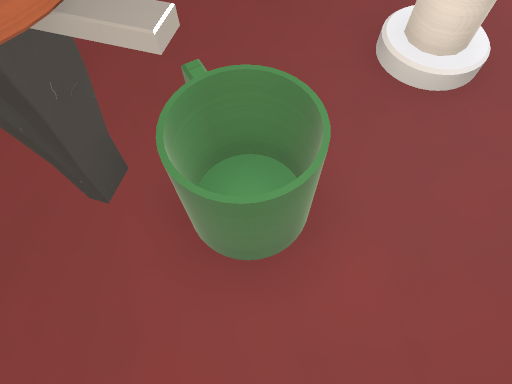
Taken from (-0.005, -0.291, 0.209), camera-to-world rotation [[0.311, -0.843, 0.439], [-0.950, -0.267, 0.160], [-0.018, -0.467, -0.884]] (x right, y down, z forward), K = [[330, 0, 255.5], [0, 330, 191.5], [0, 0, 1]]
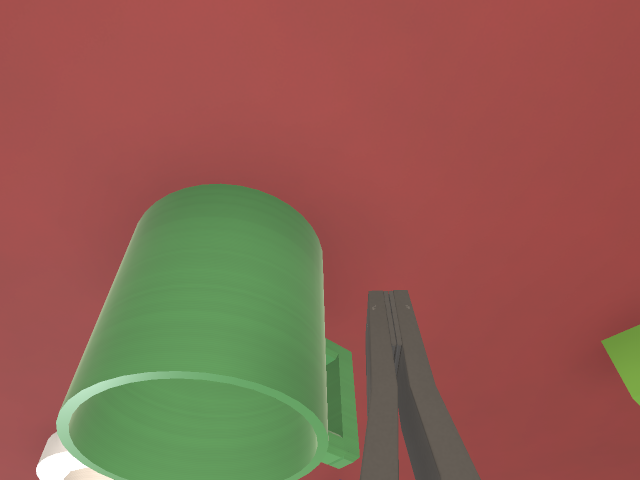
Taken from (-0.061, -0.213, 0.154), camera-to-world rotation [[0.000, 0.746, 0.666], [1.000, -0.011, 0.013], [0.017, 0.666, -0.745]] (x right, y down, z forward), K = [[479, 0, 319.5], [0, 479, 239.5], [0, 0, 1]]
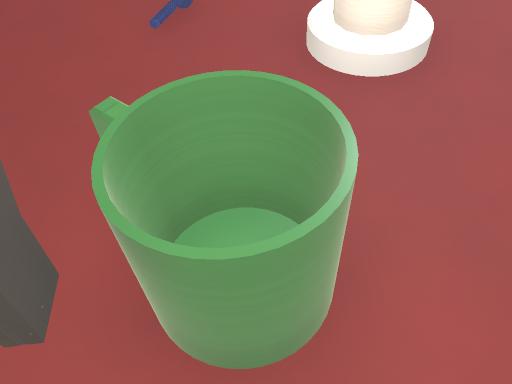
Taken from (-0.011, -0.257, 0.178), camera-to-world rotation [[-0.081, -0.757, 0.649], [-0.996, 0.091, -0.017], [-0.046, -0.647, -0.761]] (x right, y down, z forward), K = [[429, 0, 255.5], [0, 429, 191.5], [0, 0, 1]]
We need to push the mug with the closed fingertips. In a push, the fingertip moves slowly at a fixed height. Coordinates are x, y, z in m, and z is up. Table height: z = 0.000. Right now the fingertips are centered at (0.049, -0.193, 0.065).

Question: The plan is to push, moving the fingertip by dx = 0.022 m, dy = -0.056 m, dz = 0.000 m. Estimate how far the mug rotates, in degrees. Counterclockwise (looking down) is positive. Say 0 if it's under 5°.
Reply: 23

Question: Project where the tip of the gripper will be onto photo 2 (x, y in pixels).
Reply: (205, 361)

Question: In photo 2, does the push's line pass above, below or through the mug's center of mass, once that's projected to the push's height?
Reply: Above it
